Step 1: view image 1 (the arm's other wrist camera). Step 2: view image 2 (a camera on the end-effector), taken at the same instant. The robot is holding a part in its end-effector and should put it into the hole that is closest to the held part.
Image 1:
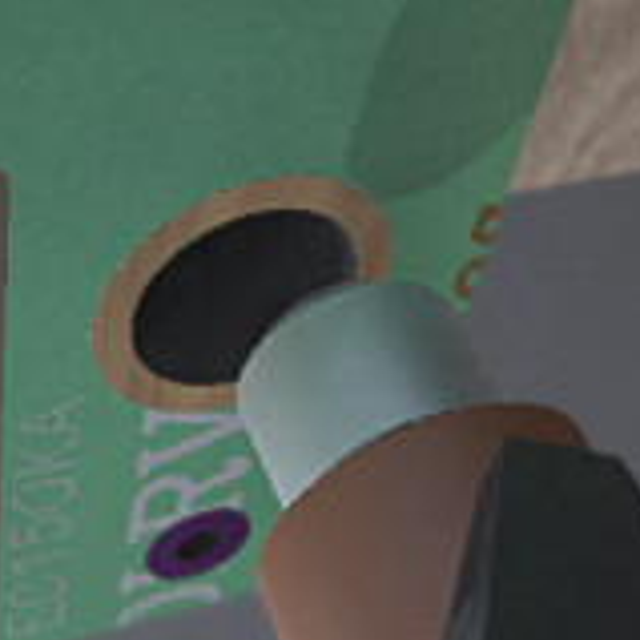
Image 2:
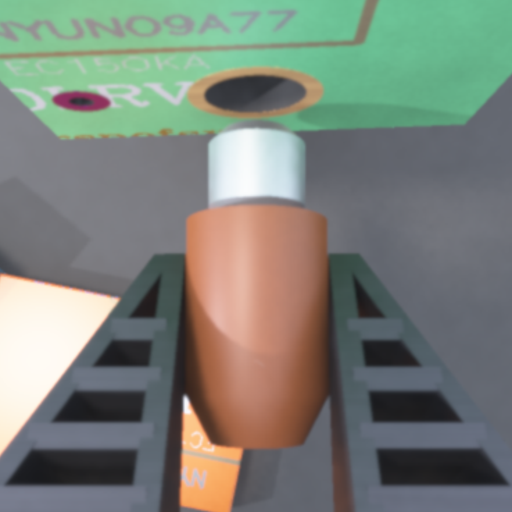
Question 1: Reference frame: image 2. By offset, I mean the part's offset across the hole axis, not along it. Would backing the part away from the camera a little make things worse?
Yes
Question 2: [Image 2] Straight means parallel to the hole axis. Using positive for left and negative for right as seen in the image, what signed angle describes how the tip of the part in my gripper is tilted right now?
-2°
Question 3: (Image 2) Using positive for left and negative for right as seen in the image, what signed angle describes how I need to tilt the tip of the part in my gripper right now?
2°
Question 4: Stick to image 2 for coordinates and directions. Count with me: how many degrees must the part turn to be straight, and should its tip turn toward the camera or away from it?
3 degrees, toward the camera.
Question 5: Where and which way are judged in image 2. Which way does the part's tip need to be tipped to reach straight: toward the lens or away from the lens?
Toward the lens, by 3°.
